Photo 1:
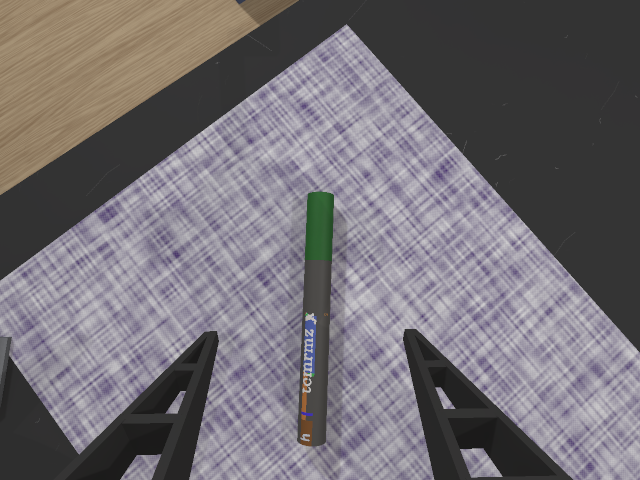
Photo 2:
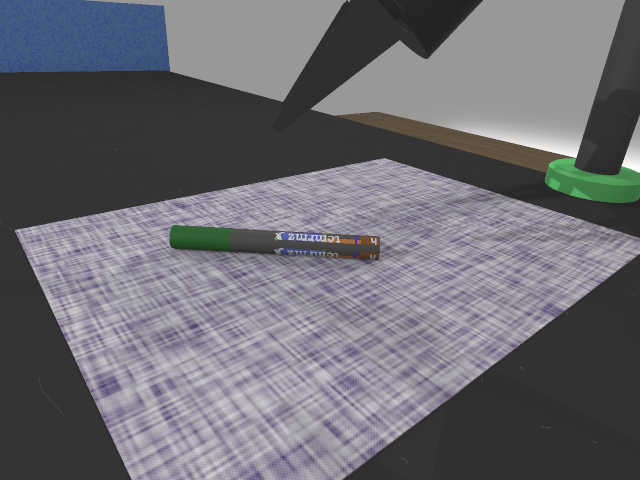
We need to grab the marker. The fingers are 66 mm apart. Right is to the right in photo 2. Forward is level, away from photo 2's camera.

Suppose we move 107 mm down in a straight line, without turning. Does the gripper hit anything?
Yes
